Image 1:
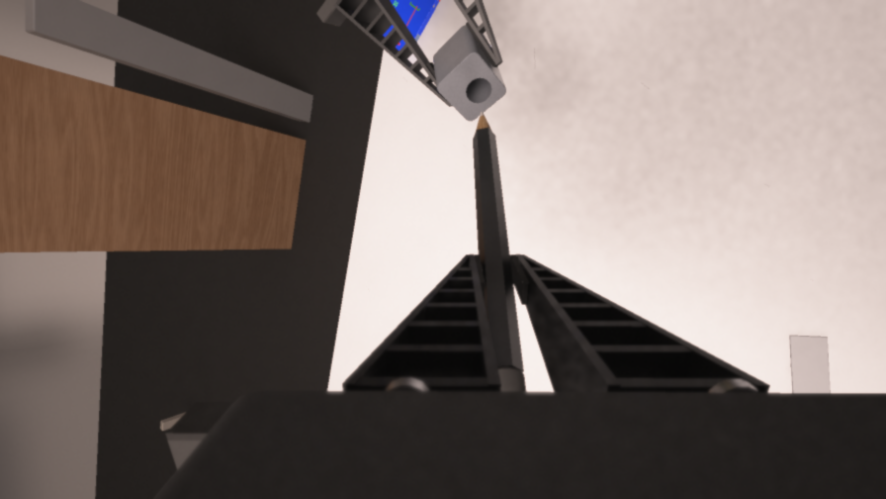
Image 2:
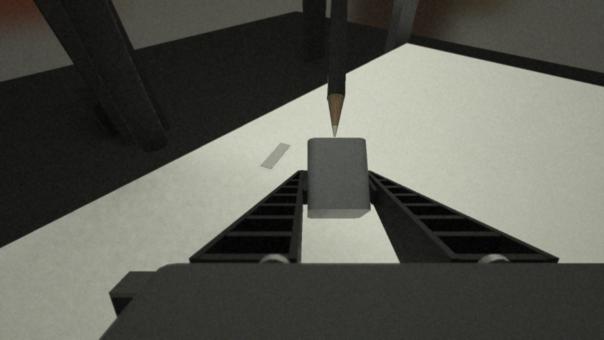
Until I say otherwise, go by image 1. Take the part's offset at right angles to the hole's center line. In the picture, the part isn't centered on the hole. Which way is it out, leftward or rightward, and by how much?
Leftward, 1.3 mm
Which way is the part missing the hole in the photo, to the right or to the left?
It's missing it to the left.
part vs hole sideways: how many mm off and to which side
1.3 mm, left
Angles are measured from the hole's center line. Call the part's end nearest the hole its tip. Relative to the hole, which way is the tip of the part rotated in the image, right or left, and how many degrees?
Right, 5 degrees
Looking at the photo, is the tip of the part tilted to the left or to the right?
To the right.
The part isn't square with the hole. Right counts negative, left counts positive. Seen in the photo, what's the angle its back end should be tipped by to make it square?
-5°
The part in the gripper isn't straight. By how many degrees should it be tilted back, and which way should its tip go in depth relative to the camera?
4°, tip toward the camera
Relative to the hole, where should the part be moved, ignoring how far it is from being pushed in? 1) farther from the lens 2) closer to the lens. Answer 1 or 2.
2
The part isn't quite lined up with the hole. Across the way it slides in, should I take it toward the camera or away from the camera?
toward
